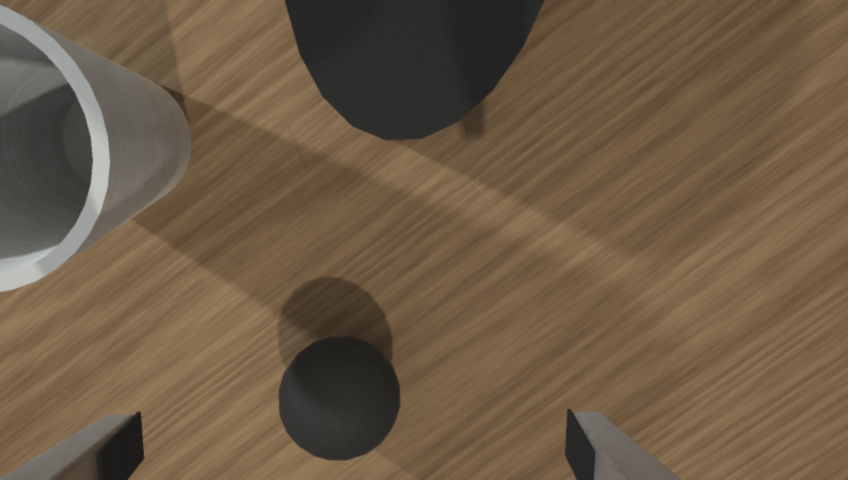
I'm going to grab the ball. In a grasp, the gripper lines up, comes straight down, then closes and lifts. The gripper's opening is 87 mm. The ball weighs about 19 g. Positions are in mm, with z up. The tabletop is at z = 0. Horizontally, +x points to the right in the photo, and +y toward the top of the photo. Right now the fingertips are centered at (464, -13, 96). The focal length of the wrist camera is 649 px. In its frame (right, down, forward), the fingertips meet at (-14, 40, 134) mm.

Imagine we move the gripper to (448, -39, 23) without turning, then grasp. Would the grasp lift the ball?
Yes
